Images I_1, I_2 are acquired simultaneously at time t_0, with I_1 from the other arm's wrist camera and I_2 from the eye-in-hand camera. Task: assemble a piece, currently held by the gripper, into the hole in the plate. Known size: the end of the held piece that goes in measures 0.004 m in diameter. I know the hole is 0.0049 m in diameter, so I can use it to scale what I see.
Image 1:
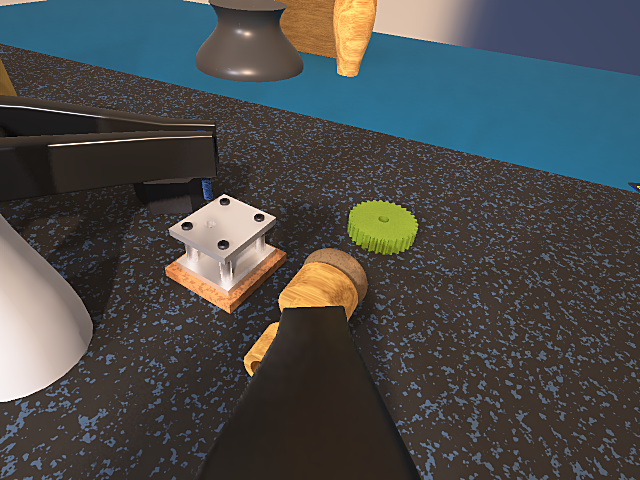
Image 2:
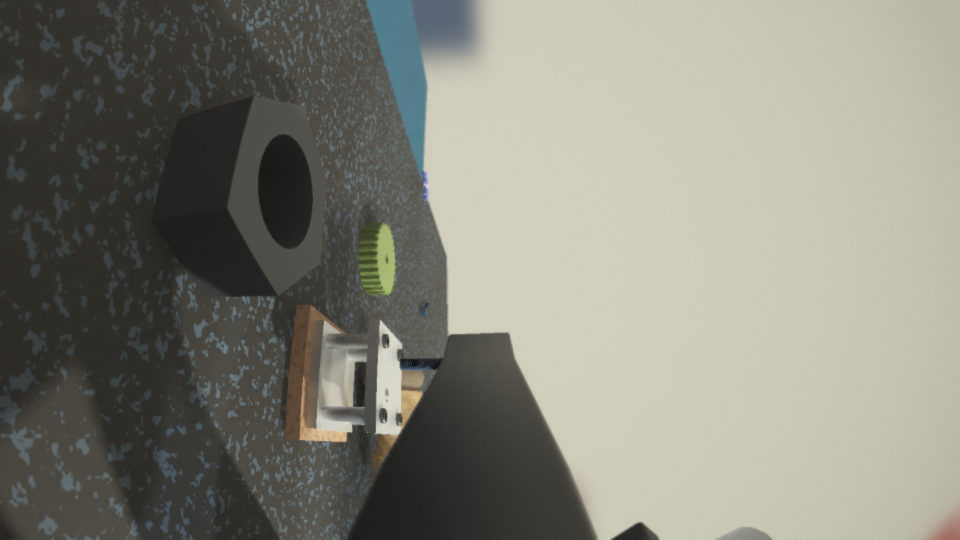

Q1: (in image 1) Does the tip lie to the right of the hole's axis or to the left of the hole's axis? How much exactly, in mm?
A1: 1.0 mm right

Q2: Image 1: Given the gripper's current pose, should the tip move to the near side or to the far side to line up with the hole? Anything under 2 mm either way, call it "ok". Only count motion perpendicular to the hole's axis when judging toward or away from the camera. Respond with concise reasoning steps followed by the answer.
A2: Image 1: tip at (208, 197), hole at (209, 224)
Image 2: tip at (400, 364), hole at (386, 394)
Let g be the gap along the axis, d the offset away from image 1's camera, and s the offset to the right in image 1
s ≈ 1.0 mm
In image 1 it looks 12.1 mm out along the axis: 0.8 g + 0.6 d = 12.1
In image 2 it looks 4.3 mm out along the axis: 0.97 g - 0.17 d + 0.19 s = 4.3
Solving: g = 6.3 mm, d = 11.8 mm
So: Near side

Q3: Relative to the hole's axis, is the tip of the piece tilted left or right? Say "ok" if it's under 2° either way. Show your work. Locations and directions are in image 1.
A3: Tip at (208, 197)
10 mm back along its center line: (206, 178)
If it were straight, that would be at (206, 178)
The difference has a component of 0.0 px left
At about 2.35 px/mm, that's 0.0 / 2.35 = 0.0 mm
Its rear end leans asin(0.0 / 10) = 0° that way
So: ok
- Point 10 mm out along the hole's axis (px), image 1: (207, 205)
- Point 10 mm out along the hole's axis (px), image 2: (417, 394)
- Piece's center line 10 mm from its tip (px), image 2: (432, 364)
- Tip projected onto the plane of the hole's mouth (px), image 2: (380, 364)
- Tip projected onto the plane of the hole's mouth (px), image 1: (209, 208)
